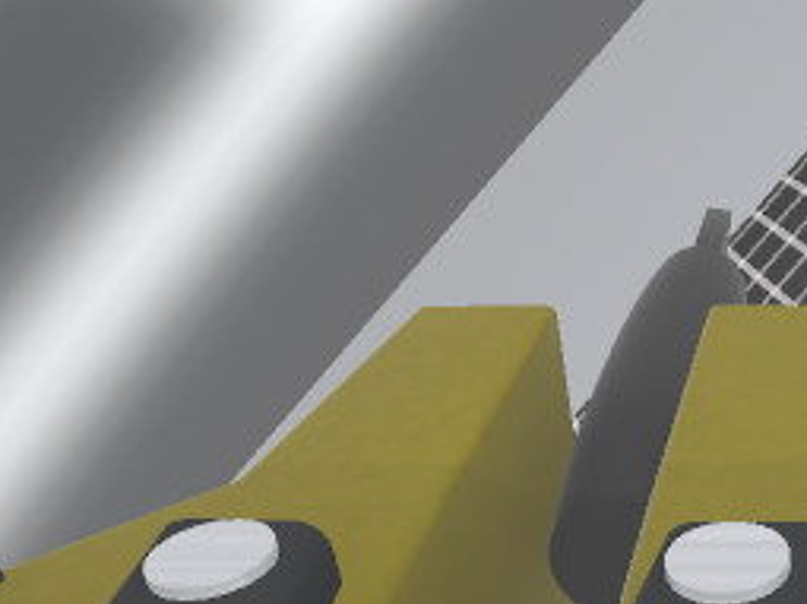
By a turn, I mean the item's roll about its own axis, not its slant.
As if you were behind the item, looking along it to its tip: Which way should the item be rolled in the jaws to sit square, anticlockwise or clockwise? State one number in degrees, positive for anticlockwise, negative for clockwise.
+9
